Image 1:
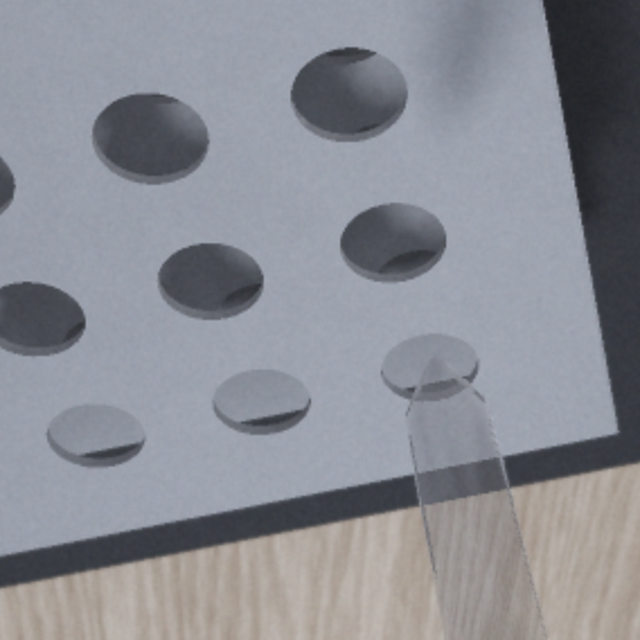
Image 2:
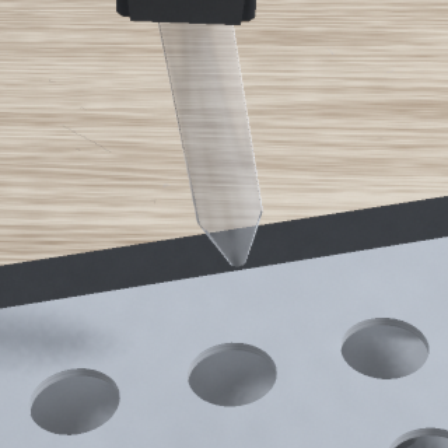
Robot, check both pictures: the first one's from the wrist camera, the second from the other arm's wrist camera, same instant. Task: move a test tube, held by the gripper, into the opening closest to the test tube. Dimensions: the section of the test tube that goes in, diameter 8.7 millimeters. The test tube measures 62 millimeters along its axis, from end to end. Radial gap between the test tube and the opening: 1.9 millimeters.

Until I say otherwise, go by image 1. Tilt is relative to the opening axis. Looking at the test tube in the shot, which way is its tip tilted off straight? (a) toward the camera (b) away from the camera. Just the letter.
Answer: b
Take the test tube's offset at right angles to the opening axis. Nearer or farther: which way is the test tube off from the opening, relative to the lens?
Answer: Farther
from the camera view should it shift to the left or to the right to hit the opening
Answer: to the left
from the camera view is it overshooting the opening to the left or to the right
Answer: to the right
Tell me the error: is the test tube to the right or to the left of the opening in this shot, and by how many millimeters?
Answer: To the right, 3.1 millimeters
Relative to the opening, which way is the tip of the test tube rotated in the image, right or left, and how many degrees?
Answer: Left, 3 degrees
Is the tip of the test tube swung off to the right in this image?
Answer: No.
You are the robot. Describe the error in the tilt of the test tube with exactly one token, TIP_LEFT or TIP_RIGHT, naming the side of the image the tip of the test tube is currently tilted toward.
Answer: TIP_LEFT
